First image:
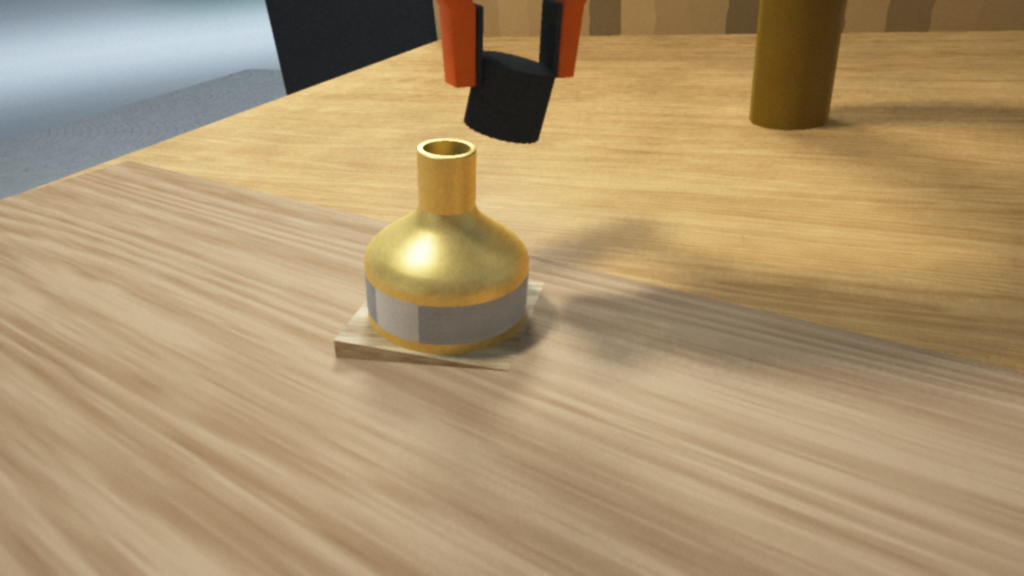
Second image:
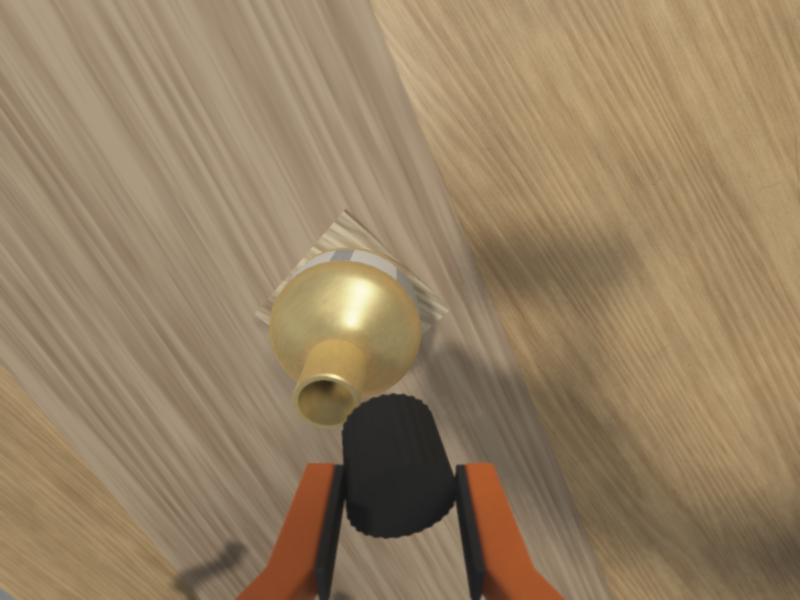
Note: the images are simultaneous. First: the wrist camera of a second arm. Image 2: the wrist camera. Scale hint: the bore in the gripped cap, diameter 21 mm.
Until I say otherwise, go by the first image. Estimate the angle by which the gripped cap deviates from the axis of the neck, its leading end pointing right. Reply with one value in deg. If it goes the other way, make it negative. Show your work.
Leading end at (501, 129)
20 mm back along its center line: (515, 69)
If it were straight, that would be at (503, 67)
The difference has a component of 12.5 px right
At about 3.13 px/mm, that's 12.5 / 3.13 = 4.0 mm
Its tail end leans asin(4.0 / 20) = 12° that way, so its leading end points left
Answer: -12
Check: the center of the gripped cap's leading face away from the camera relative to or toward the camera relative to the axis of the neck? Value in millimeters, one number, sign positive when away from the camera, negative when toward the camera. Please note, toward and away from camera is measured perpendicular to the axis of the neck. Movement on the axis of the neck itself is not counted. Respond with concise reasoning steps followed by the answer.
The first image: leading end at (501, 129), neck at (446, 147)
The second image: leading end at (388, 428), neck at (326, 403)
Let g be the gap along the axis, d the offset away from the first image's camera, and s the offset to the right in the first image
s ≈ 18.0 mm
In the first image it looks 6.2 mm out along the axis: 0.95 g + 0.32 d - 0.01 s = 6.2
In the second image it looks 2.6 mm out along the axis: 0.65 g - 0.75 d + 0.13 s = 2.6
Solving: g = 5.3 mm, d = 4.2 mm
Answer: +4.2
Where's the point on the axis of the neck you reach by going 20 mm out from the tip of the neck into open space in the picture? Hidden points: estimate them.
(446, 86)
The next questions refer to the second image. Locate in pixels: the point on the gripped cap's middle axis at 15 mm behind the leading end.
(398, 476)
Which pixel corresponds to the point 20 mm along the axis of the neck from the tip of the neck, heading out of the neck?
(310, 458)
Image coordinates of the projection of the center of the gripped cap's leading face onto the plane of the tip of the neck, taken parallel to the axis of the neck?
(388, 415)
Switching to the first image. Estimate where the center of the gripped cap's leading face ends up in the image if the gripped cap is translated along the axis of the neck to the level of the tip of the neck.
(500, 145)
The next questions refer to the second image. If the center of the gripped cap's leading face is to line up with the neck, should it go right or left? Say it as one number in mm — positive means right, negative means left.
-18.5
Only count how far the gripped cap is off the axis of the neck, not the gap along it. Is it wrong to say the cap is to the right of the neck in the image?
No
